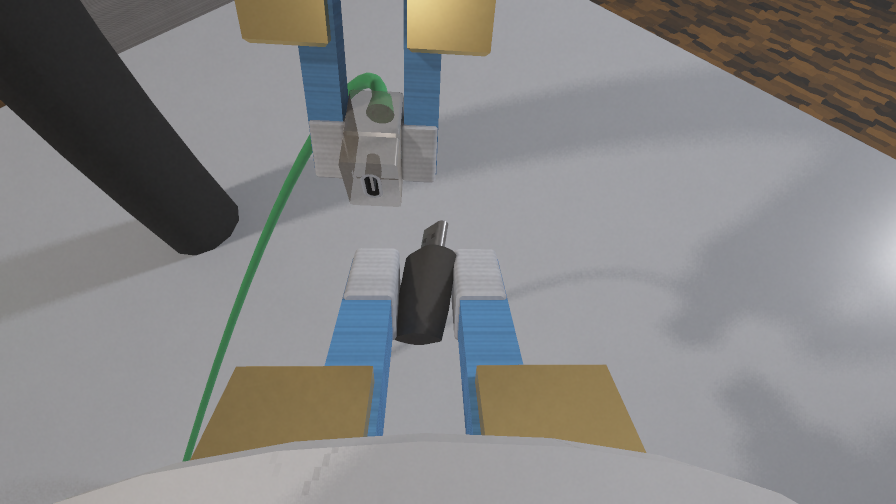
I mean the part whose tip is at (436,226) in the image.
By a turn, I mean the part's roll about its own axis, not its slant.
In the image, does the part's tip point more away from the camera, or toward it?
away

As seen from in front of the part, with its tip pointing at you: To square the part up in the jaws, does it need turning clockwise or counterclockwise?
clockwise

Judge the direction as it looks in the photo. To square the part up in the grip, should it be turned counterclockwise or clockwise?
counterclockwise

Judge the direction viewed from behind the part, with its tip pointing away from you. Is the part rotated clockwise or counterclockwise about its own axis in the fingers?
clockwise

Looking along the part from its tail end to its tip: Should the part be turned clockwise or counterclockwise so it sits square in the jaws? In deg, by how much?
counterclockwise, 29°
